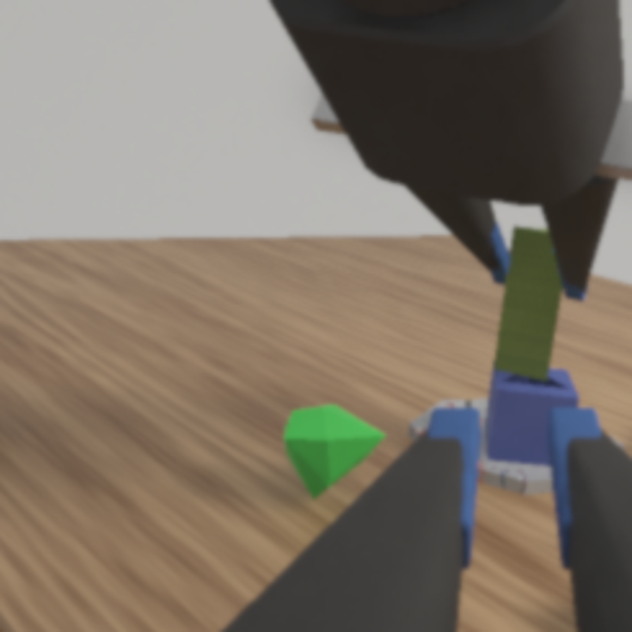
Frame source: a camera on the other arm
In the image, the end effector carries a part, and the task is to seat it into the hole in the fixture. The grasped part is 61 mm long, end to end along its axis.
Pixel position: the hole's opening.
(534, 379)
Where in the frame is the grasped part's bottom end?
(524, 372)
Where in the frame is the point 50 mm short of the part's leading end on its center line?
(542, 256)
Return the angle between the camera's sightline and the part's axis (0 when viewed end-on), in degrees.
77 degrees
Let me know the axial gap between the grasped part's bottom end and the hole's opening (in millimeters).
3 mm
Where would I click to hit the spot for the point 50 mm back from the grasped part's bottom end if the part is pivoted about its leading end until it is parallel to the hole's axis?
(542, 257)
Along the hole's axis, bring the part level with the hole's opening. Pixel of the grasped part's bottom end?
(524, 378)
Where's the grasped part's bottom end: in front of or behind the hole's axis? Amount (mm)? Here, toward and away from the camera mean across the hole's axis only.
Hard to tell from this view: somewhere between 8 mm in front and 8 mm behind. I'd look again from closer, or from another side.
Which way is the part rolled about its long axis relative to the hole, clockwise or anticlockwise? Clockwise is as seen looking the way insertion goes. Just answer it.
clockwise
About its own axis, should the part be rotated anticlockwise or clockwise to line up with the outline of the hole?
anticlockwise
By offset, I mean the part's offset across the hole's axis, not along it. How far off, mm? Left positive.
5 mm
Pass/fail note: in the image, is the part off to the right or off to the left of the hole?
Off to the left
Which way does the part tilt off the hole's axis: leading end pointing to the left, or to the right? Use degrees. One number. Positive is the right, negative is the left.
0
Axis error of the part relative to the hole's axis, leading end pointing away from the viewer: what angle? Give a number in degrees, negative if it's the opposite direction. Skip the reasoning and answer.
-4
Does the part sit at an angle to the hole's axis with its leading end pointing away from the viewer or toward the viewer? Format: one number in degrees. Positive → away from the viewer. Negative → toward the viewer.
-4
